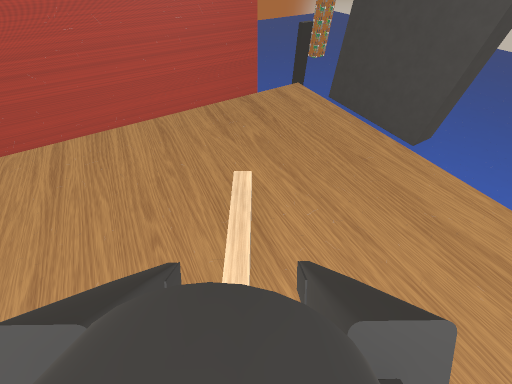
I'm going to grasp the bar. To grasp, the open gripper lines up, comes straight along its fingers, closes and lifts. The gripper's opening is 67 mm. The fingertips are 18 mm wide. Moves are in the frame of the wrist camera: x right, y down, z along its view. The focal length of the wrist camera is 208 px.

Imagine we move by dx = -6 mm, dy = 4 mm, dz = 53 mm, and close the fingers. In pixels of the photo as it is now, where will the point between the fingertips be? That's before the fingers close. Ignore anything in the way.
(236, 255)

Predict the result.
The fingers miss it, and close on air.

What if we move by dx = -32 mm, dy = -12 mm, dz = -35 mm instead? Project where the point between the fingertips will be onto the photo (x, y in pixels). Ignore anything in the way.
(153, 280)

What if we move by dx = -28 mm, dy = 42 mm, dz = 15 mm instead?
(198, 330)

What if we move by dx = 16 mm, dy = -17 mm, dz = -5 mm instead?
(266, 248)

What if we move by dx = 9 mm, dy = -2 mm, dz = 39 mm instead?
(255, 252)

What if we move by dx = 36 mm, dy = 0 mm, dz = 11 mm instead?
(297, 268)

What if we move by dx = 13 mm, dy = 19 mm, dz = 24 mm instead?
(261, 289)

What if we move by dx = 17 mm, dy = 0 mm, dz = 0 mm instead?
(269, 275)

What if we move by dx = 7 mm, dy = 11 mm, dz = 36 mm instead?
(252, 271)
